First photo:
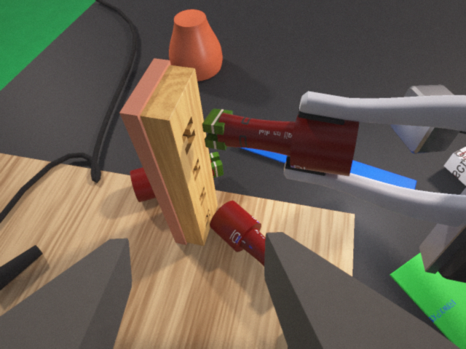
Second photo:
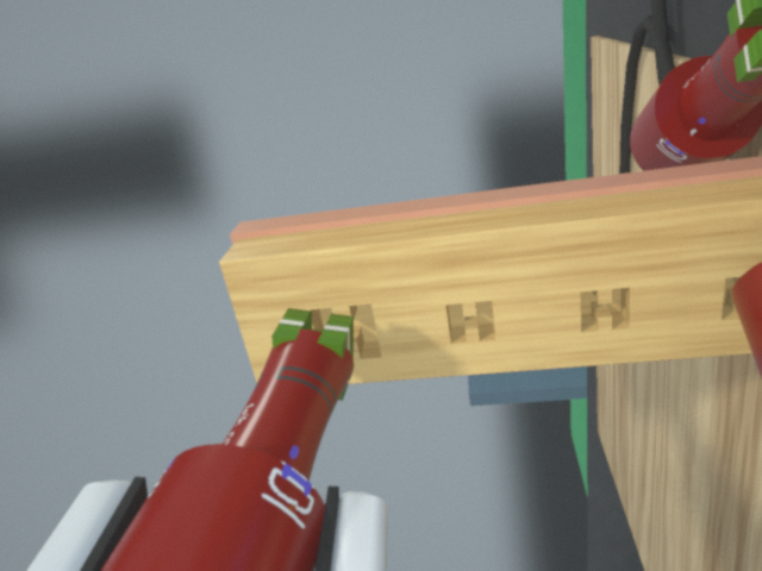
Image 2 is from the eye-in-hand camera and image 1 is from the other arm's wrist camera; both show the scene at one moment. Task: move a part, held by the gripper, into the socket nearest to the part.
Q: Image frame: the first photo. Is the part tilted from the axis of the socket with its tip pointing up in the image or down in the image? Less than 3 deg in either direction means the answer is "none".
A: none
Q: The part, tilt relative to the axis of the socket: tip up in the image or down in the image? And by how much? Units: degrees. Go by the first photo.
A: Down, 1 deg
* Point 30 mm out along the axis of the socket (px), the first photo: (249, 145)
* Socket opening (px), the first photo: (189, 135)
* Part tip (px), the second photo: (322, 338)
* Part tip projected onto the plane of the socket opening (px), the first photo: (191, 125)
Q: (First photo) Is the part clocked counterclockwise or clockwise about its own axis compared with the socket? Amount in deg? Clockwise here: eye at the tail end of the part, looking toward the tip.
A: Clockwise, 12 deg
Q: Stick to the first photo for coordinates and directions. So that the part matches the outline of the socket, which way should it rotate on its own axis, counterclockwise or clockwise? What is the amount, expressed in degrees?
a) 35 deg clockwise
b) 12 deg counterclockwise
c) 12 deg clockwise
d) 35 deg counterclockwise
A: b
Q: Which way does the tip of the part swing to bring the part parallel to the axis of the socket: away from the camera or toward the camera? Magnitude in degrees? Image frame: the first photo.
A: Toward, 6 deg
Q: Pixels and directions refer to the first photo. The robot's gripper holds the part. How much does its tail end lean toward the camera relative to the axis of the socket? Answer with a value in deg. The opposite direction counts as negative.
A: 6
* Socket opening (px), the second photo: (346, 333)
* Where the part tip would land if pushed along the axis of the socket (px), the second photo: (330, 316)
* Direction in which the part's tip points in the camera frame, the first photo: [-0.94, -0.17, 0.29]
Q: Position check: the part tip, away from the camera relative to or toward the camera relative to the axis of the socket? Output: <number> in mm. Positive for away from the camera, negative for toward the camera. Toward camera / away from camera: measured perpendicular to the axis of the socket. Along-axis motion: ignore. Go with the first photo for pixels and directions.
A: 1.1
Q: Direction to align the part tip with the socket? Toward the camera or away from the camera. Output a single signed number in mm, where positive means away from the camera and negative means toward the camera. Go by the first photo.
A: -1.1
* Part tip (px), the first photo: (208, 127)
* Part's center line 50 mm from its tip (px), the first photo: (313, 142)
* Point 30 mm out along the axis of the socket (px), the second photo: (319, 422)
